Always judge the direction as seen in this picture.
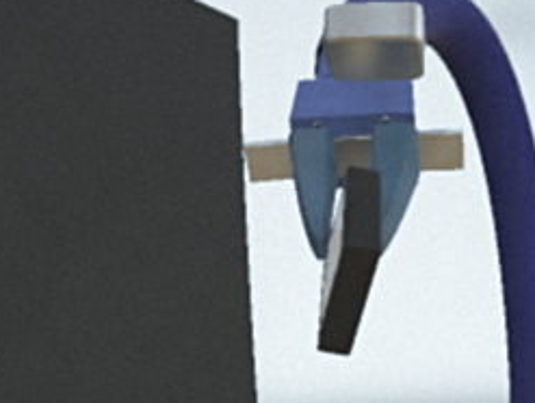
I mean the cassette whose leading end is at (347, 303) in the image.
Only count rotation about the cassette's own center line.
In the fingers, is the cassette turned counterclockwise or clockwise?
clockwise
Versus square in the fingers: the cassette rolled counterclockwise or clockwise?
clockwise
